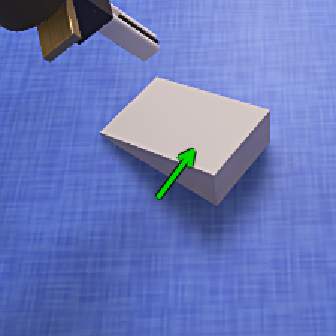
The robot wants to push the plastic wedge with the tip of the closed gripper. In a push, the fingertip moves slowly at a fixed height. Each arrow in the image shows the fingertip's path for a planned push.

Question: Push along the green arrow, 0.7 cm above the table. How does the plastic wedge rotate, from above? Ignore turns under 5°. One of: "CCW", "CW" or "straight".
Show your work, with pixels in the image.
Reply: The push goes from (158, 196) to (192, 151).
In the image, it goes mostly up.
The center of mass is at (200, 137).
The push's line passes through the center of mass.
Pushing up, through the center of mass, slides it with almost no turn.
Answer: straight
